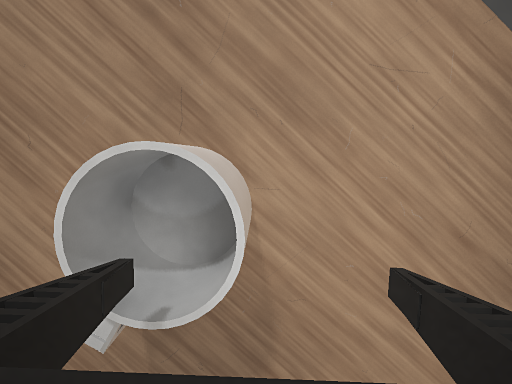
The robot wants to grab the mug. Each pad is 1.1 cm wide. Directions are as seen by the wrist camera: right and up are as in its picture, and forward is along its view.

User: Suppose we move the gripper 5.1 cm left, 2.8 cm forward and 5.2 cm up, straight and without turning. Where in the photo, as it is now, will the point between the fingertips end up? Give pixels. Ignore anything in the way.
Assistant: (151, 150)

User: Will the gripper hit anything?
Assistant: Yes
